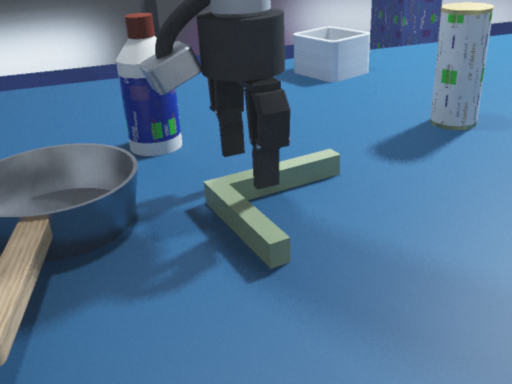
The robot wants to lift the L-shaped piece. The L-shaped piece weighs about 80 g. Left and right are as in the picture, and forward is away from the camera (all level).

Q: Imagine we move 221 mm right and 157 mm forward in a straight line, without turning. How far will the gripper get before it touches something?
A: About 238 mm
